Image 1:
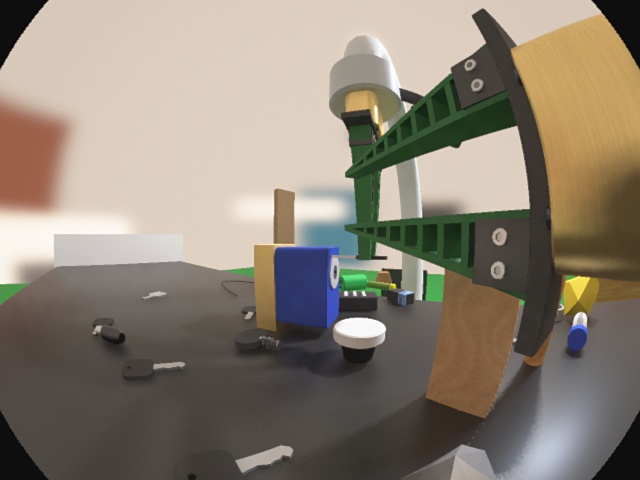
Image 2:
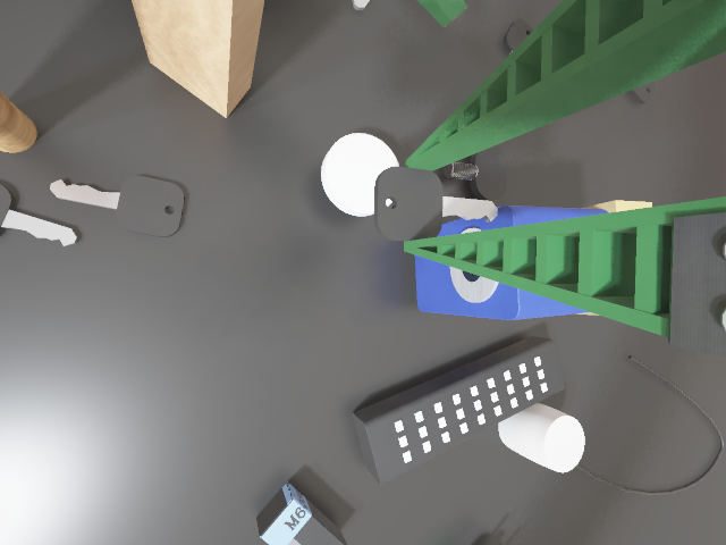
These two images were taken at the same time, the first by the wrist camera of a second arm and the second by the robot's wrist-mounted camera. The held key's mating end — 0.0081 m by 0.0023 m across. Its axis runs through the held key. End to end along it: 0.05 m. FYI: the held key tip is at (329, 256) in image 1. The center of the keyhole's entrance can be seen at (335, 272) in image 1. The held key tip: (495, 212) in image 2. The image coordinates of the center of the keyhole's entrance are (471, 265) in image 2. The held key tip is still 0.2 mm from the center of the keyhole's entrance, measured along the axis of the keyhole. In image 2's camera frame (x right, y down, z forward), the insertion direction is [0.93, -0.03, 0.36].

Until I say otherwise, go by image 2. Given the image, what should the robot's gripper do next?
Swing the held key's back end 3 degrees down in the image, pivoting on its tip. Roll it 4 degrees counterclockwise, as seen from its back end. Shift the held key 21.4 mm down in the image and 14.3 mm away from the camera. Then push it straight in.
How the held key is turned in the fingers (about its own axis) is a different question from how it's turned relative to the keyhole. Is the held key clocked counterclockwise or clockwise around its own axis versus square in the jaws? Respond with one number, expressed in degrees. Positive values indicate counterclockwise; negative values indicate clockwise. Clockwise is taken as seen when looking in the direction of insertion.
0
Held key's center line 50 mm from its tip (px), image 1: (386, 258)
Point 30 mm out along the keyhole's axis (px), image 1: (366, 273)
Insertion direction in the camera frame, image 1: [-0.95, 0.00, 0.33]
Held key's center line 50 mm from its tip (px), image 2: (376, 202)
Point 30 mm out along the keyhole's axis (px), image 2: (409, 267)
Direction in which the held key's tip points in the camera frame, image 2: [0.94, 0.01, 0.35]
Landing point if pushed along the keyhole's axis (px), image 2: (496, 212)
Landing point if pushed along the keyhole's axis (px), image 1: (329, 256)
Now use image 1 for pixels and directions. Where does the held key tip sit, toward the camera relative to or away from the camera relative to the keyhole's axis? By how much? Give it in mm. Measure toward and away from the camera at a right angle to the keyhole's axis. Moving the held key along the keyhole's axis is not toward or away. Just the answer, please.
Toward, 21.2 mm
